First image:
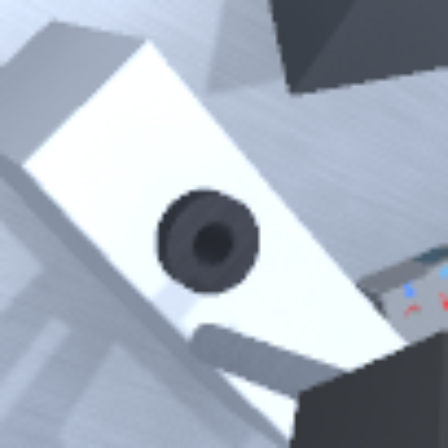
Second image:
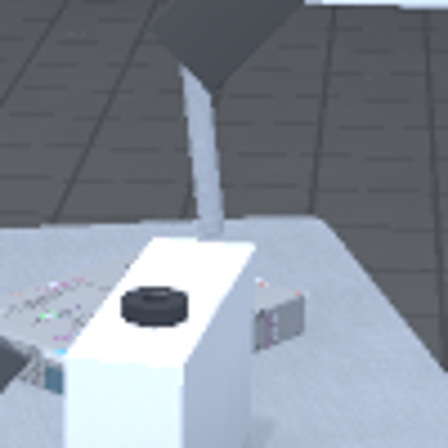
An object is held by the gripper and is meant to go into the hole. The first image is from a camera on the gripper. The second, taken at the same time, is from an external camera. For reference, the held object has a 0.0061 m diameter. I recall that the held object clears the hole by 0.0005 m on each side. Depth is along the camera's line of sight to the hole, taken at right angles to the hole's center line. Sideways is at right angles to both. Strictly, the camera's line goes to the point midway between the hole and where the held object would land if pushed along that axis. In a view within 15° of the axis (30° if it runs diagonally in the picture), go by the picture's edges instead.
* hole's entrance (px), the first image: (214, 245)
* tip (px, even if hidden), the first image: (204, 341)
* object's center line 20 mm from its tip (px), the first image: (283, 372)
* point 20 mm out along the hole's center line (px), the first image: (271, 274)
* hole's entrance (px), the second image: (155, 297)
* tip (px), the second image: (212, 234)
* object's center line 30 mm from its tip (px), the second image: (199, 110)
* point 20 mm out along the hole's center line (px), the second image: (156, 219)
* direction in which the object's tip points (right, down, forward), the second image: [0.12, 0.90, 0.42]
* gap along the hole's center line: 17.1 mm
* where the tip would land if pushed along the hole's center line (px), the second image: (211, 300)
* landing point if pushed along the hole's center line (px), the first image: (159, 310)

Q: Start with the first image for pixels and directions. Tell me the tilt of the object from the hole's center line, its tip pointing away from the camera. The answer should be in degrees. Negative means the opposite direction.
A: -4

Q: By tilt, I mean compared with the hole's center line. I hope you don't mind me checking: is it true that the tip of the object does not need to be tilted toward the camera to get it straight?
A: Yes

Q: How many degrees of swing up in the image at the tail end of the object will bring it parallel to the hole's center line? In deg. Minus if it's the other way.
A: -7

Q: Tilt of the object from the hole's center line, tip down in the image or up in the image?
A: down

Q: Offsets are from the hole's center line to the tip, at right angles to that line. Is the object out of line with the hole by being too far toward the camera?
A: Yes

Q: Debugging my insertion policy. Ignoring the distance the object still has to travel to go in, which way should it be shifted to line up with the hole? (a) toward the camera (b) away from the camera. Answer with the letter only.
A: b
